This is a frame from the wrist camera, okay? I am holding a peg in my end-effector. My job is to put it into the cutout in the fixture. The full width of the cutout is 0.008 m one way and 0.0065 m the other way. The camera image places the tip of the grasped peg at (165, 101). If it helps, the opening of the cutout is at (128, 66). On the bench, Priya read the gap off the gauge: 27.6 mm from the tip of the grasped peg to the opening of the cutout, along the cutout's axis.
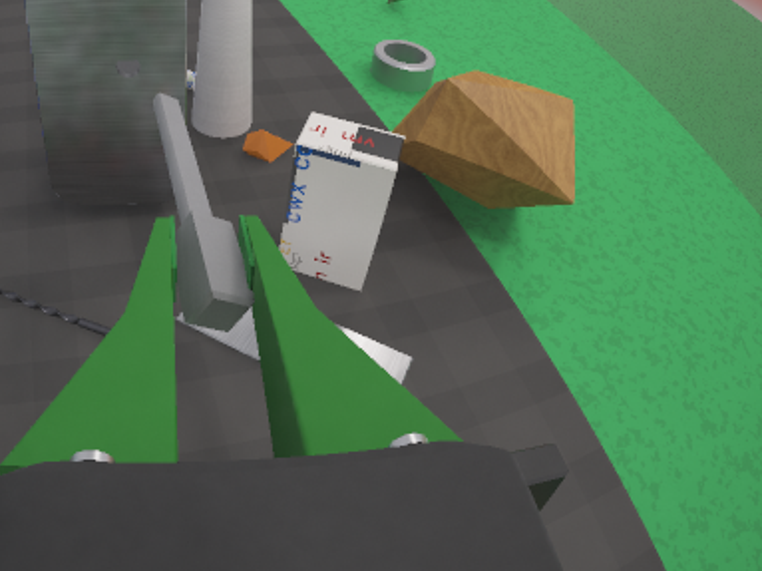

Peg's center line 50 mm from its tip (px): (195, 216)
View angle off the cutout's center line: 29°
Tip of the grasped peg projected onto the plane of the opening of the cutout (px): (163, 56)
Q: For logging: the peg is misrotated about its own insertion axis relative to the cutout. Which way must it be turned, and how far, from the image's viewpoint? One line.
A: counterclockwise 28 degrees
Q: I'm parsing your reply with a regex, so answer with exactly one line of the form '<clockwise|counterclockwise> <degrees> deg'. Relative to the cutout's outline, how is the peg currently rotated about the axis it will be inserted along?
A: clockwise 28 deg
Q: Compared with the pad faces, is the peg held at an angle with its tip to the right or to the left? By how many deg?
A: Left, 7°
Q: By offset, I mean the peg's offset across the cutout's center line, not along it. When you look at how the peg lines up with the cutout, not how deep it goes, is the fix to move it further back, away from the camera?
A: Yes
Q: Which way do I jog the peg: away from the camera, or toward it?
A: away
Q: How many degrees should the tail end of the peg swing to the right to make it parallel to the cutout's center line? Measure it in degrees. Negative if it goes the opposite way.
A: -7
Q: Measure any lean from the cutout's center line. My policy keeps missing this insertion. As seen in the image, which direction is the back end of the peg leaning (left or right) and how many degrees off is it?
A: Right, 7 degrees
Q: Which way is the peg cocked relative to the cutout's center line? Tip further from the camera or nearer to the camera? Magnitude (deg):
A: Further, 1°
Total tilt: 7°
